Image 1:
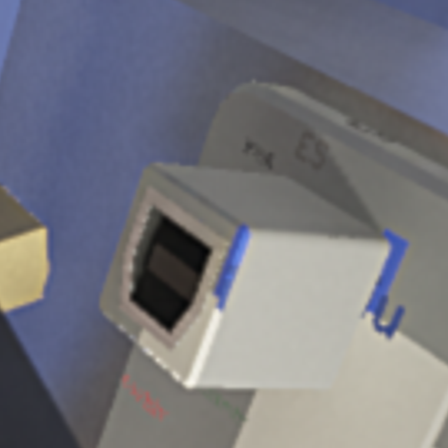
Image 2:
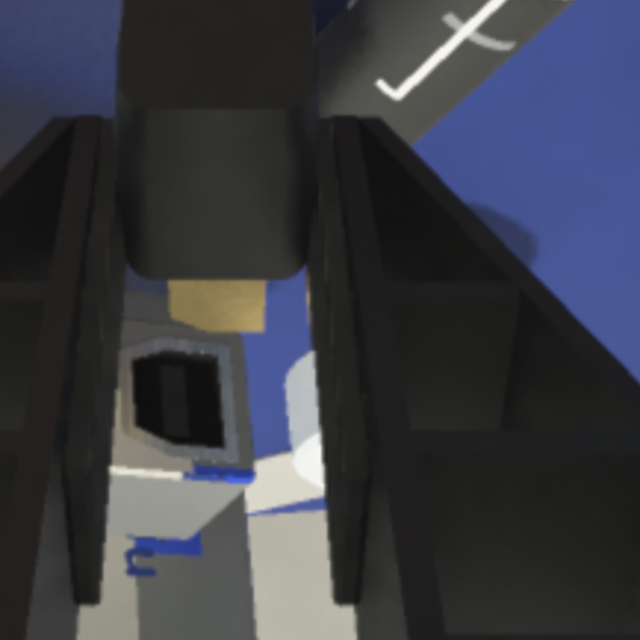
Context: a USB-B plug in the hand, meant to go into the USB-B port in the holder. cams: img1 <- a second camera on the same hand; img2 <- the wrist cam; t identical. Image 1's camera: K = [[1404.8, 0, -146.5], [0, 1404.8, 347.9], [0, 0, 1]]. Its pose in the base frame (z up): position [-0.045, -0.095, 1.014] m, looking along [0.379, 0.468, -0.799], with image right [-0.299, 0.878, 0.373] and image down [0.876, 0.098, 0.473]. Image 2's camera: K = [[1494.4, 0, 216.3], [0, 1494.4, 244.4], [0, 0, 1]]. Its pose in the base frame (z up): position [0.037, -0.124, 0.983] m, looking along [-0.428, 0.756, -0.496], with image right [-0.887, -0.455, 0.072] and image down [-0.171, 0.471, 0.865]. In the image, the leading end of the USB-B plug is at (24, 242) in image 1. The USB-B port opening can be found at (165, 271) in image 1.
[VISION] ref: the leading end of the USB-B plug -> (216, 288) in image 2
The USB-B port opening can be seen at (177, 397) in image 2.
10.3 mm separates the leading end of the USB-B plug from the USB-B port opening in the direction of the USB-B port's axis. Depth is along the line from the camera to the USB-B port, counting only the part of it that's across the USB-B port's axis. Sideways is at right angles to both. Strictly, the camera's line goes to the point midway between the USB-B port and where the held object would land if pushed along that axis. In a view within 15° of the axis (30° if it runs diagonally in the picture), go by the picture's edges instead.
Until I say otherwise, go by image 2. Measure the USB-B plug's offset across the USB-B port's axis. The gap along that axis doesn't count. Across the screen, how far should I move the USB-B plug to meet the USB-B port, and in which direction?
3.4 mm to the right
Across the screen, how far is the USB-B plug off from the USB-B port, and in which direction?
3.4 mm to the left
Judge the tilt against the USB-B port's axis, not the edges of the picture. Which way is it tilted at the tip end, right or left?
right
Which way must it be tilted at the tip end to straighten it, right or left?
left
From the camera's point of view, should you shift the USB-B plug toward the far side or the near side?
The near side
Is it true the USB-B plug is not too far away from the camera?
No
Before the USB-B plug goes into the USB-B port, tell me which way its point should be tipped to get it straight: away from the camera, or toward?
Toward
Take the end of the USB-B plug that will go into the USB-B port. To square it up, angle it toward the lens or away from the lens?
Toward the lens
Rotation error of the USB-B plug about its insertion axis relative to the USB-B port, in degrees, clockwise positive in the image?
+4
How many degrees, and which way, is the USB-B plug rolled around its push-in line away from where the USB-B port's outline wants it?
4° clockwise.
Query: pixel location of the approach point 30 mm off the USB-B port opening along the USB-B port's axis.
(336, 219)
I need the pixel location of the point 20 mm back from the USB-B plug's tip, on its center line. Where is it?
(216, 151)
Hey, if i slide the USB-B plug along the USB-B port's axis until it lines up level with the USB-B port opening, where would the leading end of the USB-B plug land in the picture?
(170, 343)
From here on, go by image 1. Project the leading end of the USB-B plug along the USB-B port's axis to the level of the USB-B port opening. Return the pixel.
(130, 249)
